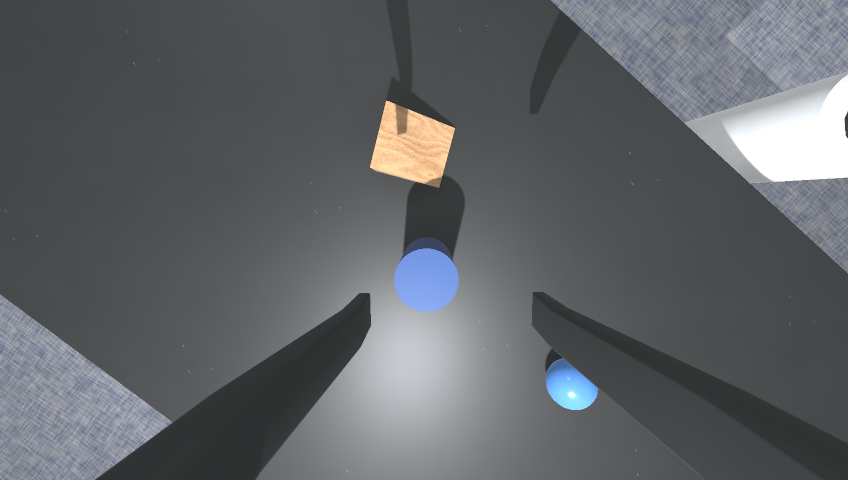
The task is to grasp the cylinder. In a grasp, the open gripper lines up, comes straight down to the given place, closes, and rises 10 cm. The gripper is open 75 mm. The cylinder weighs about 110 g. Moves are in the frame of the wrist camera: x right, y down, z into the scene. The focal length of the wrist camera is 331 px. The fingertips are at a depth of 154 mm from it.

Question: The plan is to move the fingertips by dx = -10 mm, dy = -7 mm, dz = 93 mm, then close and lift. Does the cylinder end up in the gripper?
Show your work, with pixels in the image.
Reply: Open fingertips: (377, 275) and (478, 274)
Their height above the table: 61 mm
Way in: clear.
The fingers overlap it by 13 mm from their tips.
Width at the pads: 45 mm
Once gripped, the pads press on it head-on.
Weight: about 110 g
Center of mass: (426, 269), 2 mm horizontally from the middle of where it's gripped
The pads can hold that.
Answer: Yes

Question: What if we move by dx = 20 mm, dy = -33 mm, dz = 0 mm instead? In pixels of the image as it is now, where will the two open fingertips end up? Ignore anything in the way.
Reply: (413, 238) and (575, 237)

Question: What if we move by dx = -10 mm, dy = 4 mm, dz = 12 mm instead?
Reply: (354, 313) and (504, 312)

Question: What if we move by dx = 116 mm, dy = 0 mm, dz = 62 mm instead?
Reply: (563, 290) and (679, 289)

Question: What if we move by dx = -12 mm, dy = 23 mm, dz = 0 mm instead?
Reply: (344, 360) and (505, 359)

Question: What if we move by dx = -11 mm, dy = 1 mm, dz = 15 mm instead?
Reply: (354, 305) and (501, 305)

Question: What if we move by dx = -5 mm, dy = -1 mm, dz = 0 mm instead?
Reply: (358, 307) and (520, 306)

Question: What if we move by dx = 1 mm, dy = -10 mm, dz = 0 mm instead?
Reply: (372, 288) and (534, 287)

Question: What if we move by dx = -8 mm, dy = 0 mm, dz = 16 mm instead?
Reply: (360, 303) and (506, 302)
